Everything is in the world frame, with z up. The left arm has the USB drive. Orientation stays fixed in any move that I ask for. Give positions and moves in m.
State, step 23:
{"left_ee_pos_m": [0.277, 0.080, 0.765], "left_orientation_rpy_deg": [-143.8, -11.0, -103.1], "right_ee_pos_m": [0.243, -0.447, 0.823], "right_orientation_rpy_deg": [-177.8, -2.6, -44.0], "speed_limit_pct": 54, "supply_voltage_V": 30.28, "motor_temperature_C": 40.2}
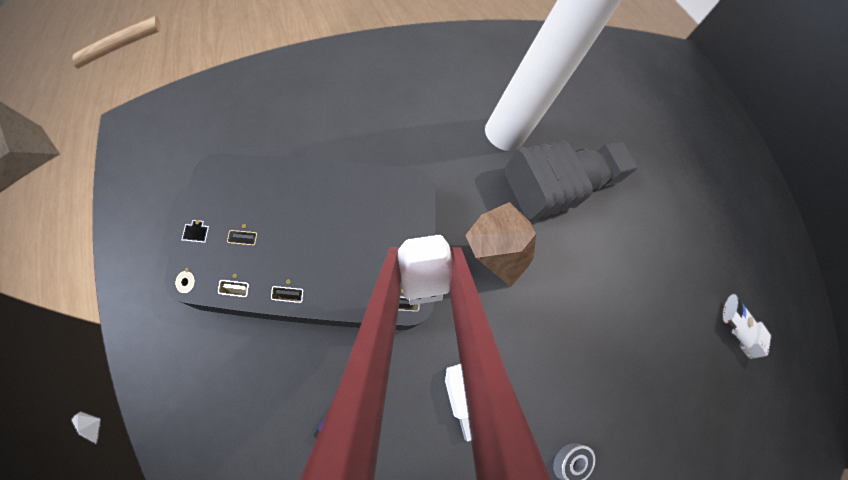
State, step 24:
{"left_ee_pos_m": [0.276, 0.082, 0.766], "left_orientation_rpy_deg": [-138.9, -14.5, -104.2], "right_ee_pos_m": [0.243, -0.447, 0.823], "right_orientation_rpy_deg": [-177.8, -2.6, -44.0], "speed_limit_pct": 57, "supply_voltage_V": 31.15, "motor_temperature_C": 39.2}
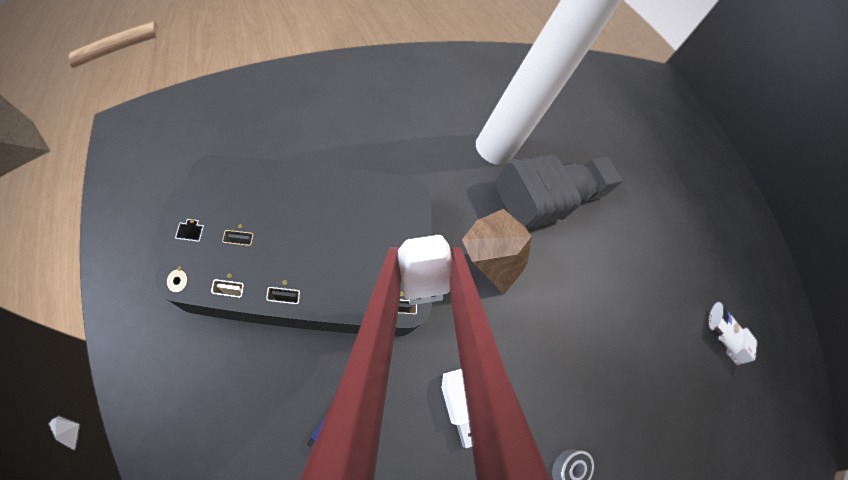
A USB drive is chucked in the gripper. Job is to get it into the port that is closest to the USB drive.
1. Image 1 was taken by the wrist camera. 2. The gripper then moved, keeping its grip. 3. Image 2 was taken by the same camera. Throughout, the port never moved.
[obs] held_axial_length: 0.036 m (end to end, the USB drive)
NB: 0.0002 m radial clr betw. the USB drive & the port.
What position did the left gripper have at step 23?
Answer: [0.277, 0.080, 0.765]
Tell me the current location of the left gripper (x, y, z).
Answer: [0.276, 0.082, 0.766]
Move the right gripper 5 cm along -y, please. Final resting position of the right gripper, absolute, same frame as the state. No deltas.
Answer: [0.243, -0.497, 0.823]
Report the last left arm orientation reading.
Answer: [-138.9, -14.5, -104.2]
